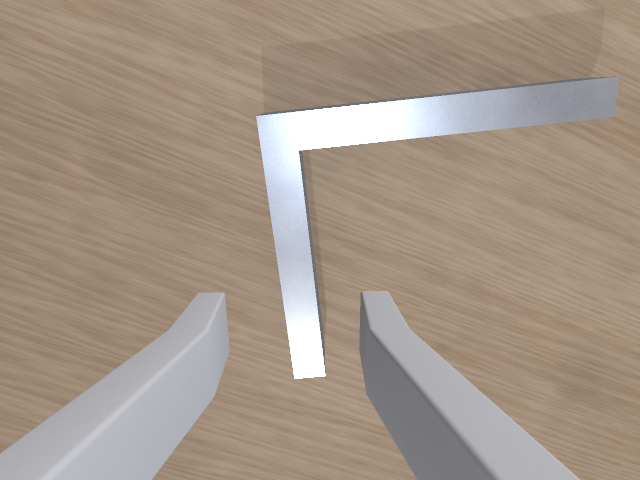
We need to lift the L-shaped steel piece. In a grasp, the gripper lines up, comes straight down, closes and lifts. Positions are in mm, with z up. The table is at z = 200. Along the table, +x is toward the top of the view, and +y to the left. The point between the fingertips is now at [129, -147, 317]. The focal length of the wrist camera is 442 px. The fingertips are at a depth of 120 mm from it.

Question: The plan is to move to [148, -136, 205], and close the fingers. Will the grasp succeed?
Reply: Yes.

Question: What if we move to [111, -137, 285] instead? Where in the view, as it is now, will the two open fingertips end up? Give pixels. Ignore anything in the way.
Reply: [218, 324] and [319, 323]

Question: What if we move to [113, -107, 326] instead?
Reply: [71, 395] and [207, 394]
